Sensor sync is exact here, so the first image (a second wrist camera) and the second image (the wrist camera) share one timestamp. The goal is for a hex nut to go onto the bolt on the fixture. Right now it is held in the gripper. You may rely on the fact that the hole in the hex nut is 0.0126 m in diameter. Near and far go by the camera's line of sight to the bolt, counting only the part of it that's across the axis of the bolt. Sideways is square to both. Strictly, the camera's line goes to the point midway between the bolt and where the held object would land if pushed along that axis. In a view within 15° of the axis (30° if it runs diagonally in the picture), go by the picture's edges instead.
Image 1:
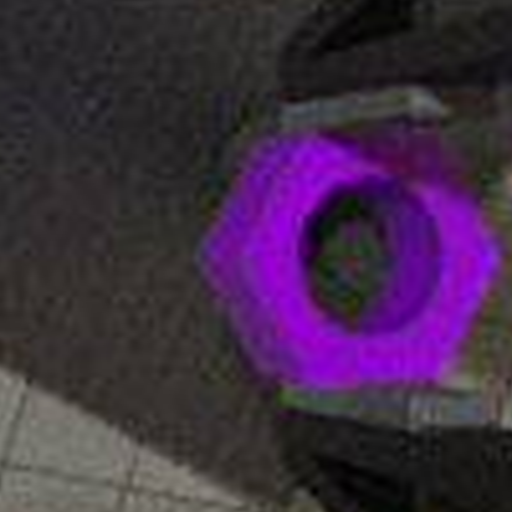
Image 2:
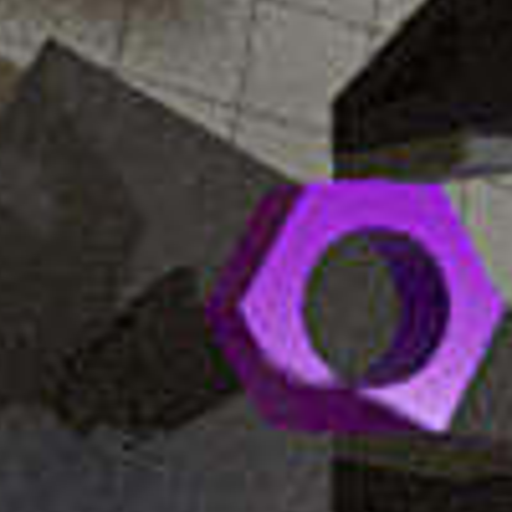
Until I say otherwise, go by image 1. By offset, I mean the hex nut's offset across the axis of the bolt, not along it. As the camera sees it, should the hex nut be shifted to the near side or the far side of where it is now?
the far side

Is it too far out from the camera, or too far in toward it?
Too far in toward the camera, 7 mm.

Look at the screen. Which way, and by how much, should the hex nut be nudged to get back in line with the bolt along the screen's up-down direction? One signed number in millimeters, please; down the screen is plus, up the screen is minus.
-4 mm

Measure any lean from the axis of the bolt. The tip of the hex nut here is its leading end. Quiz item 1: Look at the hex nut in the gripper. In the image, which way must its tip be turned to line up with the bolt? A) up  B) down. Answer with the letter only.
A
